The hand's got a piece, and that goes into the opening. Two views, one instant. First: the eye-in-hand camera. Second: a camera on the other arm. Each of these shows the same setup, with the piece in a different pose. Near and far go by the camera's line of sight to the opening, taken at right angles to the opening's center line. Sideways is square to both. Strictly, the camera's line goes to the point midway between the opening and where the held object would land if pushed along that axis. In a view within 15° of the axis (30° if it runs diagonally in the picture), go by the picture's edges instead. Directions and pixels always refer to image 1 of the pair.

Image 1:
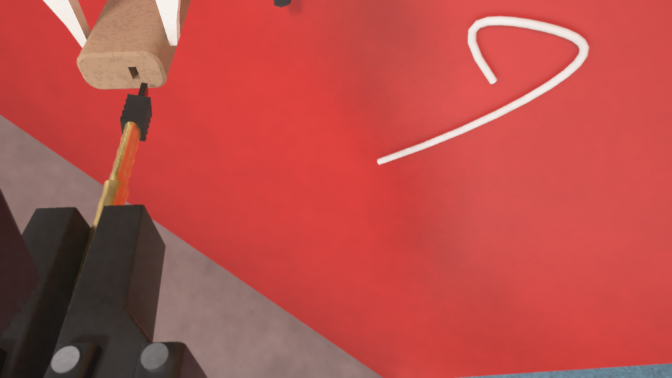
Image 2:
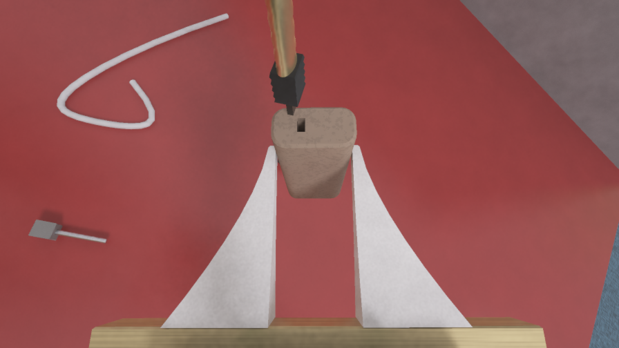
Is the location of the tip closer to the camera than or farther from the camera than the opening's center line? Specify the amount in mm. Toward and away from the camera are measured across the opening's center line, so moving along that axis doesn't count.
farther, 1.7 mm

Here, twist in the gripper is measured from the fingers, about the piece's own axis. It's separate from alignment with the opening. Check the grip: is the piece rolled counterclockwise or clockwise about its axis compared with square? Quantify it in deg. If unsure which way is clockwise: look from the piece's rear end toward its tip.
clockwise, 15.0 degrees

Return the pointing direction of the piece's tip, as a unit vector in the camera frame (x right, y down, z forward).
[-0.03, -0.82, 0.58]

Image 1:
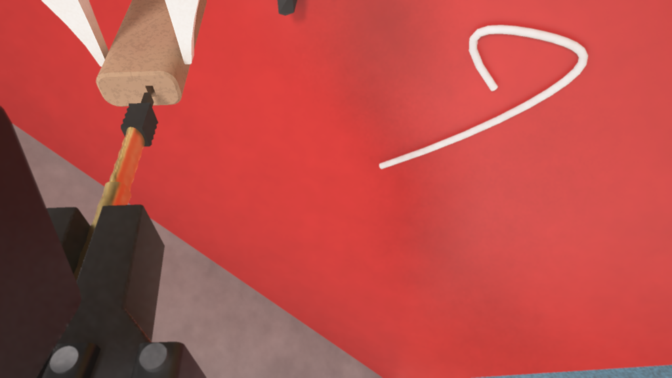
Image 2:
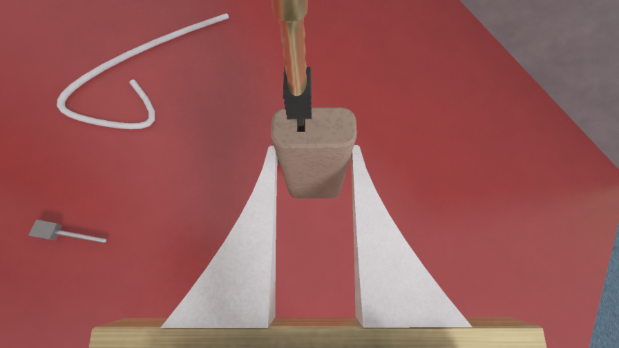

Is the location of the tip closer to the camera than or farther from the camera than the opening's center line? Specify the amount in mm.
0.0 mm

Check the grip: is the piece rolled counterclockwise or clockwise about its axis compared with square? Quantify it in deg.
0.0 degrees

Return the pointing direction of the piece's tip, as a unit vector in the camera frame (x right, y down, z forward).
[-0.03, -0.77, 0.64]

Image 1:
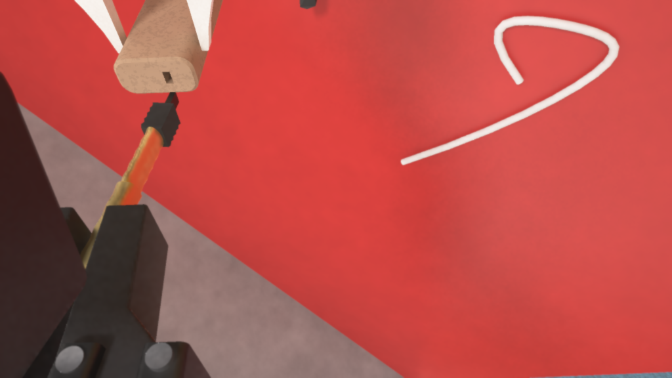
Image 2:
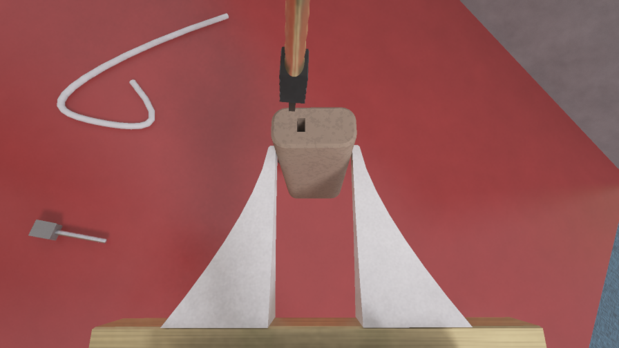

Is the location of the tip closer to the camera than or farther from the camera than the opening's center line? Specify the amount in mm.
farther, 1.5 mm

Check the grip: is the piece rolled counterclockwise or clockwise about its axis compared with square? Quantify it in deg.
0.0 degrees

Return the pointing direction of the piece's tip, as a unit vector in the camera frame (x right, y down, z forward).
[0.11, -0.77, 0.63]
